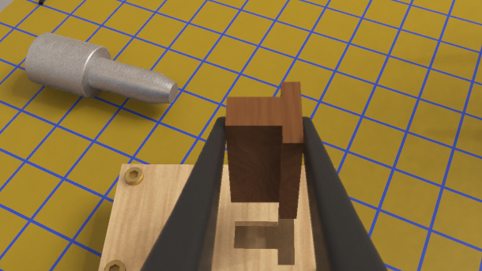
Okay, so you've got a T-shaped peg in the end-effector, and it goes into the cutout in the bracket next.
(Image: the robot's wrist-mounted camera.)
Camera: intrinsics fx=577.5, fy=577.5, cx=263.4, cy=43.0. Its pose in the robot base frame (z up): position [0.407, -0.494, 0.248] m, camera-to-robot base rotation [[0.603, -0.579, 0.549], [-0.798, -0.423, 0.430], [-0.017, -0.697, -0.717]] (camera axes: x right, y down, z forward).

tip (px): (263, 188)
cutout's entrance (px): (264, 234)
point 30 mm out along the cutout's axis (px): (262, 186)
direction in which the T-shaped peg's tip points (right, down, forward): [0.00, 0.69, 0.72]
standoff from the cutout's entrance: 20.6 mm
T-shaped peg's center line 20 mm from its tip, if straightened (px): (262, 152)
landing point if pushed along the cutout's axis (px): (264, 221)
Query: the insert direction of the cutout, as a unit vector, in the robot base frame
[0.00, 0.00, -1.00]
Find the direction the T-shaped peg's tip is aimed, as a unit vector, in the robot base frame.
[-0.01, 0.02, -1.00]
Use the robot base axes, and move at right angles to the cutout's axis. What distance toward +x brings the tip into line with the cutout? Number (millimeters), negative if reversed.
-3.9
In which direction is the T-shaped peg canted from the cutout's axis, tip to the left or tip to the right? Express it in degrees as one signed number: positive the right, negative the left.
-1.1
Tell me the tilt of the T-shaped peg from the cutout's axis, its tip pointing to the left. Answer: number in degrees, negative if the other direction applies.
1.1
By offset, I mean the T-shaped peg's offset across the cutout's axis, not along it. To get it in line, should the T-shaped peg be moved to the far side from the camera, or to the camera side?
To the camera side, 4.8 mm.
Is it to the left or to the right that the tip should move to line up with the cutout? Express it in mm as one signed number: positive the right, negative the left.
-0.3
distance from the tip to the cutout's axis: 4.8 mm
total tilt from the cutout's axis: 1.3°
